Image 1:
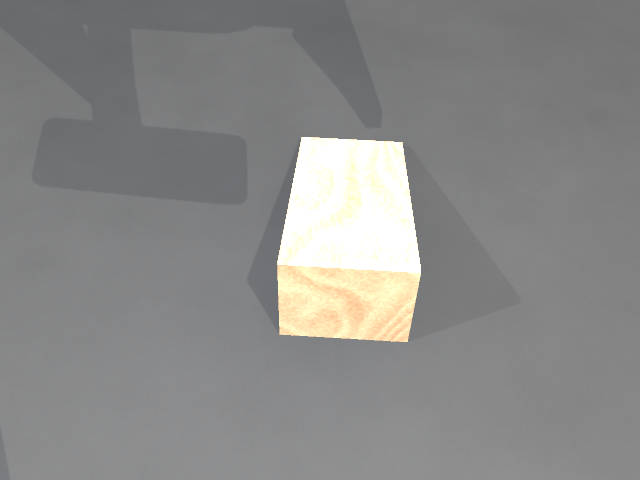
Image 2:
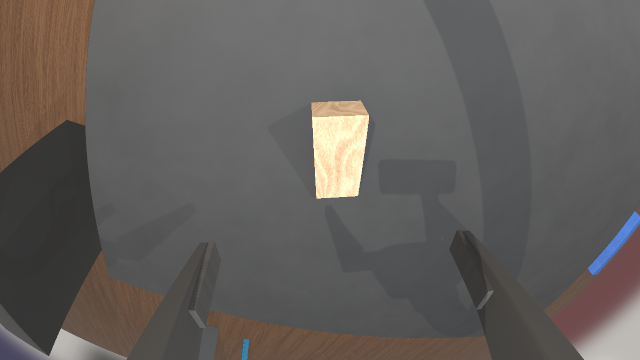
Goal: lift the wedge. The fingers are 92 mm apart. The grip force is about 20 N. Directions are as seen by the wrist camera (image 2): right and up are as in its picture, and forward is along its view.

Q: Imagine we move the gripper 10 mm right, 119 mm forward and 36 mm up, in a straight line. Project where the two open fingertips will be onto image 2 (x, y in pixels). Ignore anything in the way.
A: (282, 168) and (398, 165)

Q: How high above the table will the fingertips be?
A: 37 mm

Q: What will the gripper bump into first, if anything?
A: Nothing
